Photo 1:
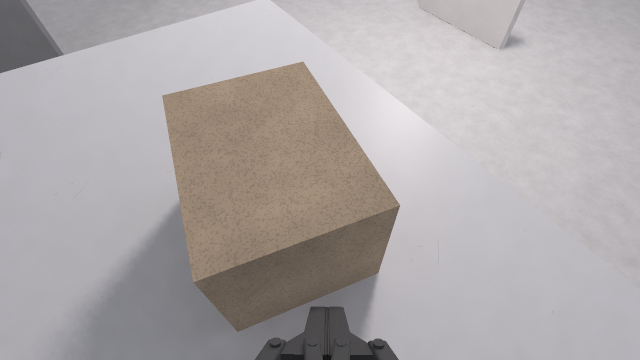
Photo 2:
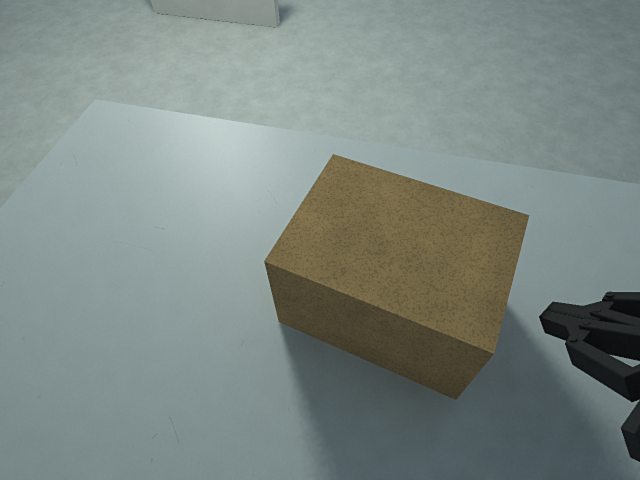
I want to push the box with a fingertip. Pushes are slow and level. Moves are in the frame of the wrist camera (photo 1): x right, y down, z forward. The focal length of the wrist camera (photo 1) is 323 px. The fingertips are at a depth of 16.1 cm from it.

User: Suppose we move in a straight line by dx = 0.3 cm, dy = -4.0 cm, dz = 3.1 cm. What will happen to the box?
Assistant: It slides, and turns counterclockwise by about 10° (seen from above).

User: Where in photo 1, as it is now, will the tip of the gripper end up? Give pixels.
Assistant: (330, 229)

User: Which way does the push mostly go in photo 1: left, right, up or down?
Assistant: up

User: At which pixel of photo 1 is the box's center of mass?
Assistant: (272, 186)

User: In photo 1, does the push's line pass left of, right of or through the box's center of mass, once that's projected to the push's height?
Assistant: Right of it

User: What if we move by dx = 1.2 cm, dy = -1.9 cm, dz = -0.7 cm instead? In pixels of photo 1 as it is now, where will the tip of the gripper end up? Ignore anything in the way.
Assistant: (352, 286)

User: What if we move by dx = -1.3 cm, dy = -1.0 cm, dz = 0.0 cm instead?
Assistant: (299, 300)

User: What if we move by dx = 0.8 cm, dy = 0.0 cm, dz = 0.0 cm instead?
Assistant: (343, 319)
